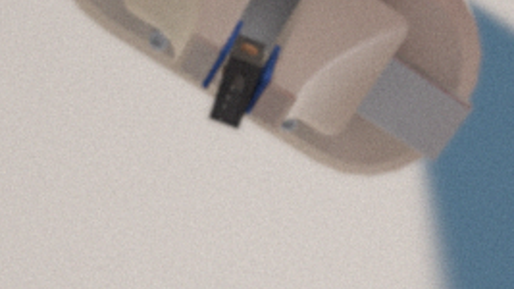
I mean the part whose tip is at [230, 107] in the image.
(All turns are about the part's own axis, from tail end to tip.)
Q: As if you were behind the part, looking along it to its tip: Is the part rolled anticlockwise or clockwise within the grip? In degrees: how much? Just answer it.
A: 11° clockwise
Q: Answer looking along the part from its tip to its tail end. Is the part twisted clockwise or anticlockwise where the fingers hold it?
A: anticlockwise
